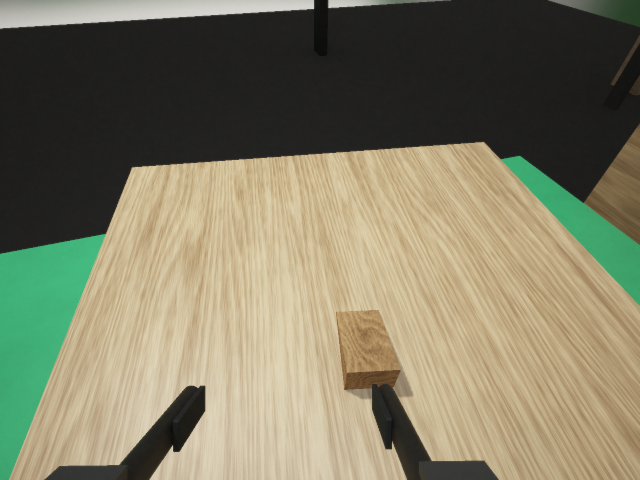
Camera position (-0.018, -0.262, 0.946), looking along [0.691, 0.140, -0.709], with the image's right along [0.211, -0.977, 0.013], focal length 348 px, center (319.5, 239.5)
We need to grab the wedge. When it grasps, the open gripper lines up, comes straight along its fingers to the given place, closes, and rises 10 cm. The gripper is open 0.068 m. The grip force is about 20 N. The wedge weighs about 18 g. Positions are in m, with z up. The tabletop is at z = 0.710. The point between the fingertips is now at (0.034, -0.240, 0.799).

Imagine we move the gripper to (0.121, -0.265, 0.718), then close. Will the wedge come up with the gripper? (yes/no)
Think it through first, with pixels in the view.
Open fingertips: (313, 329) and (405, 328)
Their height above the table: 0.008 m
Way in: clear.
The fingers overlap it by 0.020 m from their tips.
Width at the pads: 0.034 m
Once gripped, the pads press on it head-on.
Weight: about 18 g
Center of mass: (365, 351)
The pads can hold that.
Answer: yes

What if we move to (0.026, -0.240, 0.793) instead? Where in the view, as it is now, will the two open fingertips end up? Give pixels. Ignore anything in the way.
(200, 424) and (367, 422)

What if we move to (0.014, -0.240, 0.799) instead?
(182, 450) and (366, 448)

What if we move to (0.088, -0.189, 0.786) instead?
(169, 290) and (290, 290)

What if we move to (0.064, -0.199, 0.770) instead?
(172, 347) and (297, 346)
